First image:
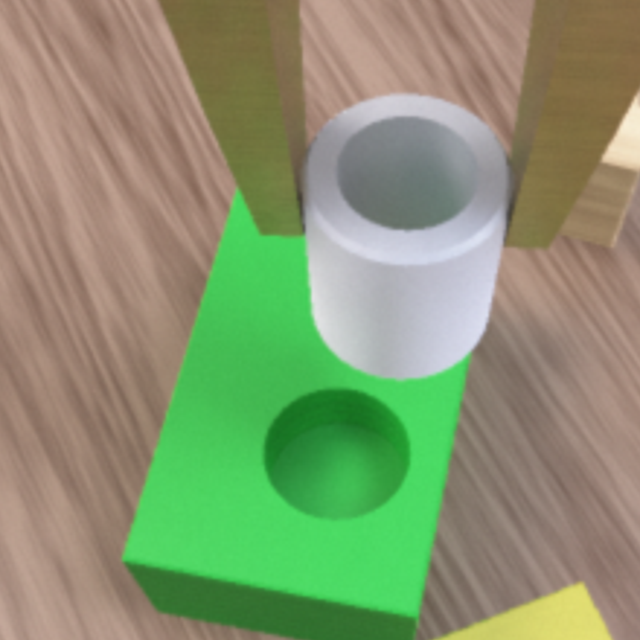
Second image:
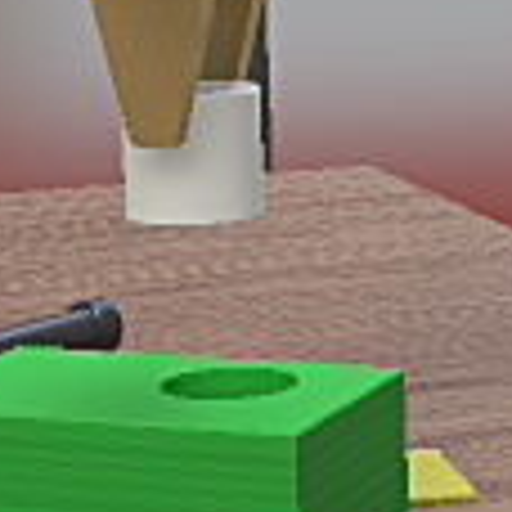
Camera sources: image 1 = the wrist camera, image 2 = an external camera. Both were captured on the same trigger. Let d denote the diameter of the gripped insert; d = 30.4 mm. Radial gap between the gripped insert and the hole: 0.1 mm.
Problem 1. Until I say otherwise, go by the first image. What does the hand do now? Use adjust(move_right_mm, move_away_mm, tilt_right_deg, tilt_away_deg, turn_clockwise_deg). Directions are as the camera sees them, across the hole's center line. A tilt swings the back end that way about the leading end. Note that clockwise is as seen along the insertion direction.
adjust(-12.1, -9.1, 0, 0, 0)
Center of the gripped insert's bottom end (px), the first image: (400, 302)
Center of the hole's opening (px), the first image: (336, 452)
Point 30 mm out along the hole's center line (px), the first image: (331, 366)
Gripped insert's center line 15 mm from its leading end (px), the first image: (403, 238)
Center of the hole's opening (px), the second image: (229, 383)
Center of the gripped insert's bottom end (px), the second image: (195, 213)
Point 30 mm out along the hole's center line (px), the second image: (223, 246)
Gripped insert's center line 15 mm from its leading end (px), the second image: (192, 145)
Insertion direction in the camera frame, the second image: [0.03, 0.99, 0.10]
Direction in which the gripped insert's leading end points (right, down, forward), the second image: [0.03, 0.99, 0.10]
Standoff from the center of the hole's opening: 35 mm
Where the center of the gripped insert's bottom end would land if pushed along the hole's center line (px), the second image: (201, 370)
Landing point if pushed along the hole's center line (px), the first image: (394, 413)
